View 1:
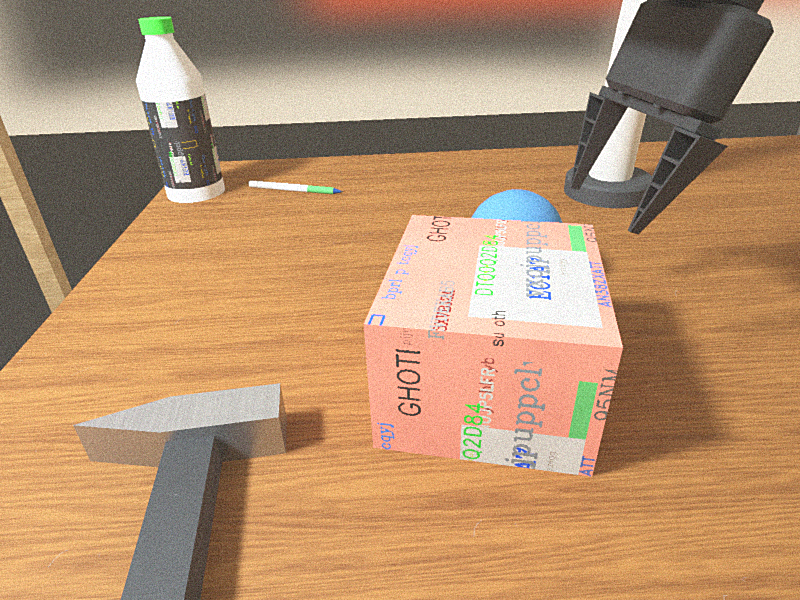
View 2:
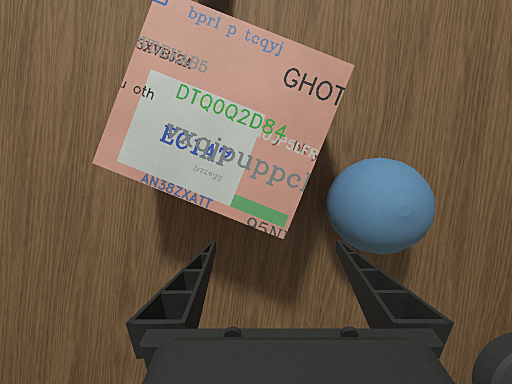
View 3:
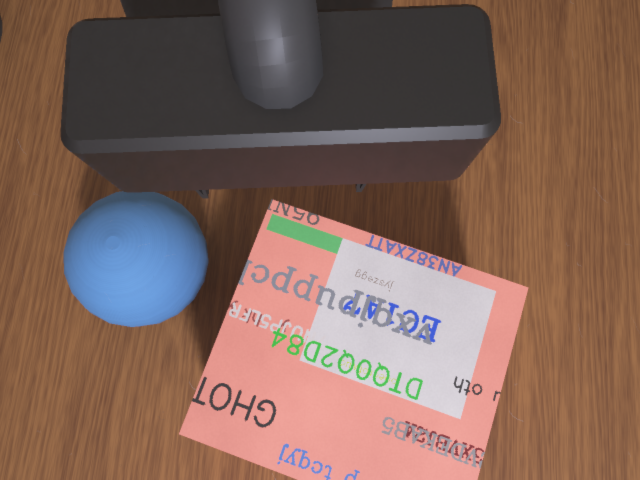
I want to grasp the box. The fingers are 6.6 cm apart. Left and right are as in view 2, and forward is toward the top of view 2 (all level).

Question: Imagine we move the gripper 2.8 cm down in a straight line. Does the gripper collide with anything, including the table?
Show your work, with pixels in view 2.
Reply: Path of the gripper's tip: (275, 244) to (272, 234)
Height above the table: 9.3 cm to 6.4 cm
Nothing is in the way.
Answer: No.
